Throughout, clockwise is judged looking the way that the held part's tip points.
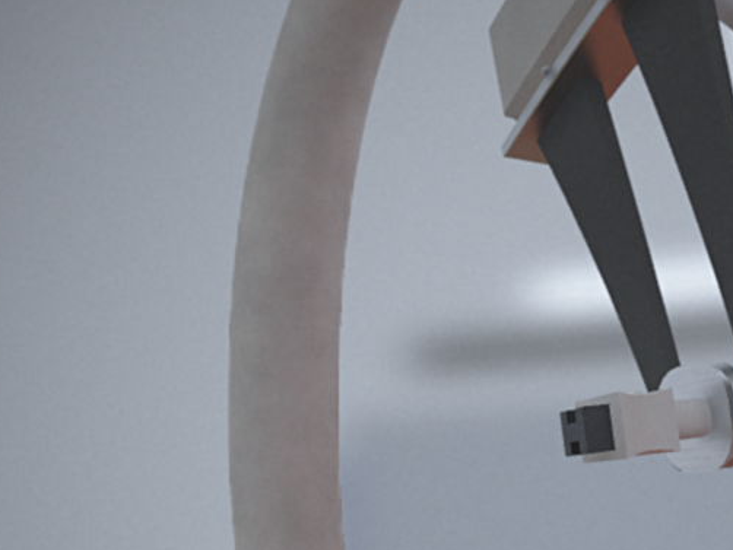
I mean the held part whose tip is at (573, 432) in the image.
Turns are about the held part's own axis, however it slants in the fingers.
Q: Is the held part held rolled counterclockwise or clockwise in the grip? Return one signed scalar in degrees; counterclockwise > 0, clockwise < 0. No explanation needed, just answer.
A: 15
